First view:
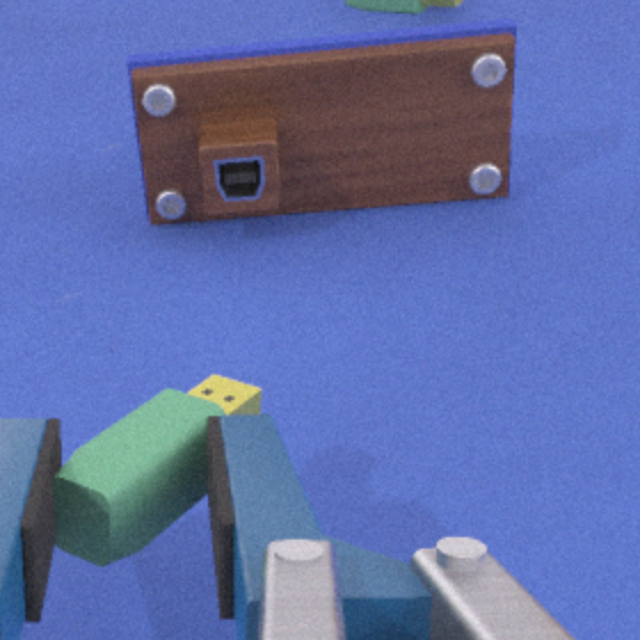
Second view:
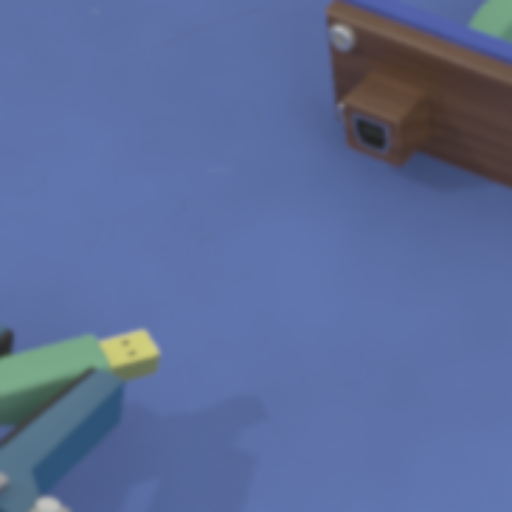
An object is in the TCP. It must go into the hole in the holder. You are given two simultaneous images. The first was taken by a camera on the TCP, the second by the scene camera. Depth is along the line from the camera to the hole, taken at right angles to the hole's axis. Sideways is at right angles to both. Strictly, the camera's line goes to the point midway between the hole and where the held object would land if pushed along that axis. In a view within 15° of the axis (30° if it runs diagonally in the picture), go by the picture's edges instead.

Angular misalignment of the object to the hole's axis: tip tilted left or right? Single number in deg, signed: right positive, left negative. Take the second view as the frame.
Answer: +29
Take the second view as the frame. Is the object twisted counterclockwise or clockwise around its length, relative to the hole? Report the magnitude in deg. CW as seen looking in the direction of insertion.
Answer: 6 degrees clockwise
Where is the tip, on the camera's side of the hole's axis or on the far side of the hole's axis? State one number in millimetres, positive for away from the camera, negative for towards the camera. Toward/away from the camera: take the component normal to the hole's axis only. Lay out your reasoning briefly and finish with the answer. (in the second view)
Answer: The second view: tip at (152,353), hole at (371,134)
The first view: tip at (237,402), hole at (240,179)
Let g be the gap along the axis, d the offset away from the second view's camera, and s the offset to the right in the second view
s ≈ -1.4 mm
In the second view it looks 68.2 mm out along the axis: 0.8 g + 0.61 d = 68.2
In the first view it looks 32.2 mm out along the axis: 0.4 g + 0.8 d + 0.45 s = 32.2
Solving: g = 87.2 mm, d = -2.6 mm
Answer: -2.6
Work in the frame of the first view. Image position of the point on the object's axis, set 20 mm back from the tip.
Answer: (162,459)
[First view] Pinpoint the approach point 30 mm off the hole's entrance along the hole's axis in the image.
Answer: (239,243)
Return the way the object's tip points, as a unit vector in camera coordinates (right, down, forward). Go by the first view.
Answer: [0.55, -0.37, 0.75]
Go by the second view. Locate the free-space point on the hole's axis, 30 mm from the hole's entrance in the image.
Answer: (300,208)
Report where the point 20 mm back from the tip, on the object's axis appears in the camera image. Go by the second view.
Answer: (66,376)
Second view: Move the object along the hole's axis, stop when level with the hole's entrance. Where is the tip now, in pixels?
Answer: (371,126)
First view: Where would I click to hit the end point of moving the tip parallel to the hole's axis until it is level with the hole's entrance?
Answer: (239,167)
